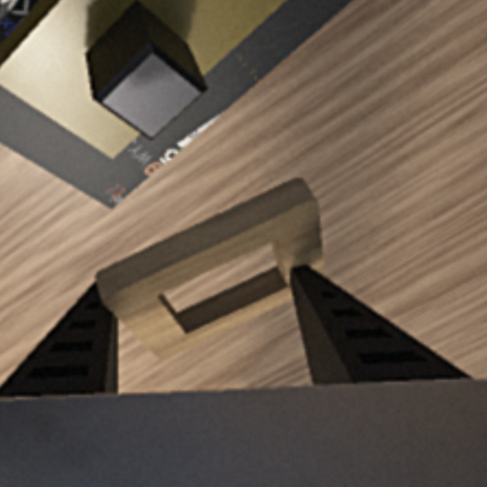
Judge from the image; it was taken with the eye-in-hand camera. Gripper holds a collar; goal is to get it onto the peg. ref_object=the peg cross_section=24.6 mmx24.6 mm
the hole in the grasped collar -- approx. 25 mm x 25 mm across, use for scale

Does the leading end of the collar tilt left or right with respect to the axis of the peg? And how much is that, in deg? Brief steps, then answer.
Leading end at [216, 267]
10 mm back along its center line: [237, 310]
If it were straight, that would be at [229, 306]
The difference has a component of 6.5 px right
At about 5.07 px/mm, that's 6.5 / 5.07 = 1.3 mm
Its rear end leans asin(1.3 / 10) = 7° that way, so its leading end points left
=> Left, 7°
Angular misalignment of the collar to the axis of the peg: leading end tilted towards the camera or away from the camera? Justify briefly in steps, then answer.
Leading end at [216, 267]
10 mm back along its center line: [237, 310]
If it were straight, that would be at [229, 306]
The difference has a component of 6.9 px away from the camera
At about 2.95 px/mm, that's 6.9 / 2.95 = 2.3 mm
Its rear end leans asin(2.3 / 10) = 13° that way, so its leading end points towards the camera
=> Towards
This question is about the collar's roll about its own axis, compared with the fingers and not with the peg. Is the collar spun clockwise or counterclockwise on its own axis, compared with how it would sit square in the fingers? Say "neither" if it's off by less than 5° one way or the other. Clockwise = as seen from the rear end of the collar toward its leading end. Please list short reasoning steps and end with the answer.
Across its leading end, its midline runs from [125, 310] to [308, 224]
Square in the fingers, that would run from [121, 300] to [307, 236]
So it's rolled about 14° counterclockwise
=> Counterclockwise
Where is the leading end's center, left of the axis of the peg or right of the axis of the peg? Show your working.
Leading end at [216, 267], peg at [152, 97]
Gap along the axis ≈ 64.2 mm
Pushed straight on, it lands at [162, 100]
Its miss has a component of 8.6 px right
Scale that way ≈ 3.43 px/mm
Offset = 8.6 / 3.43 = 2.5 mm
=> Right
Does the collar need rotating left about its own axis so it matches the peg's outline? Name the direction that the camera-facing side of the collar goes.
Yes
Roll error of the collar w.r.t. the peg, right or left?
Right
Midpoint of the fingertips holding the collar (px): [203, 277]
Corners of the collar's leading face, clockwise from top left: [90, 273], [302, 172], [313, 263], [152, 339]
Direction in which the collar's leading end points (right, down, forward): [-0.33, -0.73, 0.60]
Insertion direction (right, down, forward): [-0.15, -0.62, 0.77]
